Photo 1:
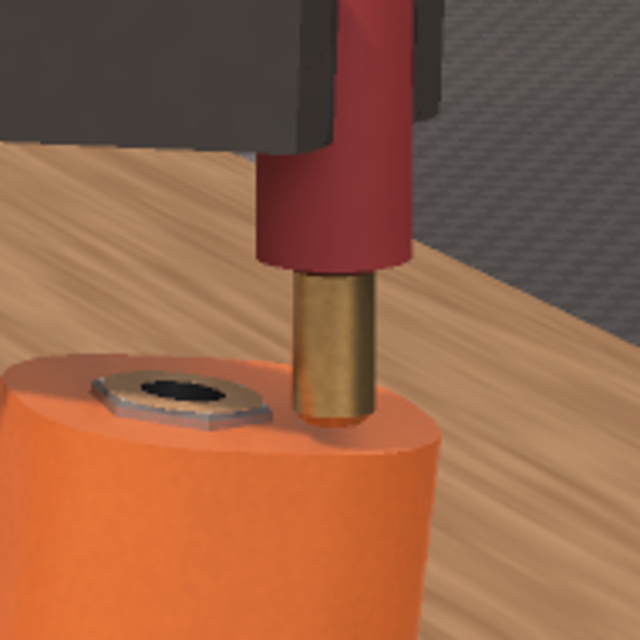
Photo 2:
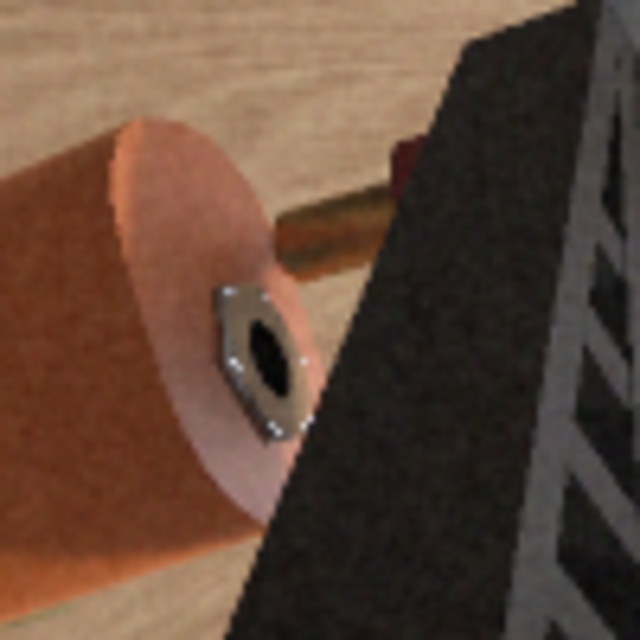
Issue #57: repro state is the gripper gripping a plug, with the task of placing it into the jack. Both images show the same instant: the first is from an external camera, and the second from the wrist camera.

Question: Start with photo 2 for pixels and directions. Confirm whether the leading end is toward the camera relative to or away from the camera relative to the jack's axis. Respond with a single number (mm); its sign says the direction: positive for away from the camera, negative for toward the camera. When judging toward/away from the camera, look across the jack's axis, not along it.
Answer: 9.1
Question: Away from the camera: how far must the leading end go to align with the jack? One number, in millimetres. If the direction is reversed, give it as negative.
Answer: -9.1
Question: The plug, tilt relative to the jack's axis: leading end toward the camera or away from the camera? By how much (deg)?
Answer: away, 3°
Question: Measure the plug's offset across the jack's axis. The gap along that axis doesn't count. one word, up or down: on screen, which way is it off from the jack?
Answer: up
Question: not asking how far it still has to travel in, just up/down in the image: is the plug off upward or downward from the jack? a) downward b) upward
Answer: b
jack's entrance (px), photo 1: (182, 391)
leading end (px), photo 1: (333, 421)
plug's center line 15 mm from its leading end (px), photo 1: (334, 196)
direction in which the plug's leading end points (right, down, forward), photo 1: [0.00, 0.99, 0.10]
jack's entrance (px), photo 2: (269, 359)
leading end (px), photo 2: (283, 250)
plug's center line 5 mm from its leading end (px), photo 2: (345, 232)
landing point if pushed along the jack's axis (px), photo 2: (279, 251)
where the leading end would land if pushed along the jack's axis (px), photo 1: (333, 426)
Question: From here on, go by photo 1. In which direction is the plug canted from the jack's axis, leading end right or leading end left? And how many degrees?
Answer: right, 6°
